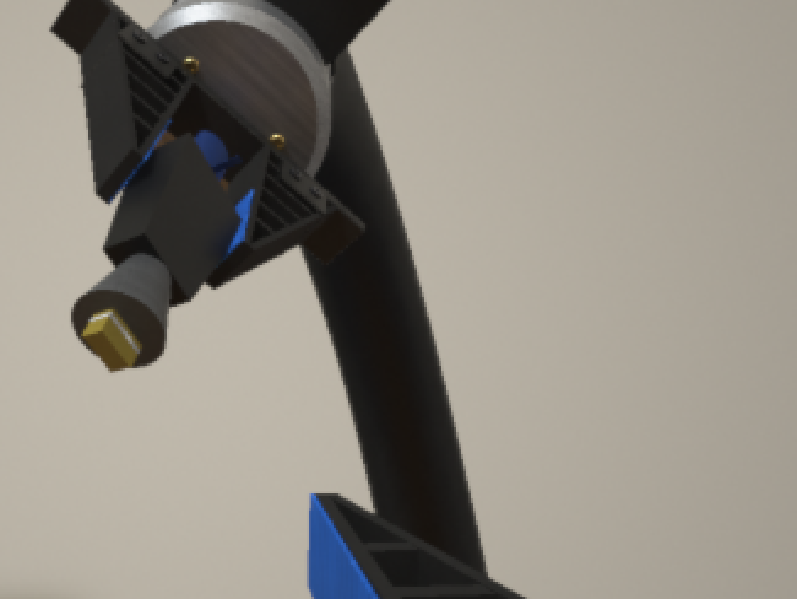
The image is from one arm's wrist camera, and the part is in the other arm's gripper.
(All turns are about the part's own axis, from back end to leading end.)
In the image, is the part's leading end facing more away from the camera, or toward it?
Toward

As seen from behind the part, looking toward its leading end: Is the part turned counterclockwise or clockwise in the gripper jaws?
Counterclockwise

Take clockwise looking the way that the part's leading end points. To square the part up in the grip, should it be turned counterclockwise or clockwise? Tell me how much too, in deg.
Clockwise, 21°

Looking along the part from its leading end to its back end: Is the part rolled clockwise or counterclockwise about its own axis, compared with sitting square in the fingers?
Clockwise

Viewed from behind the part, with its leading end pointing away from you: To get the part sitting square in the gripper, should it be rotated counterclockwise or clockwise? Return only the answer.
Clockwise
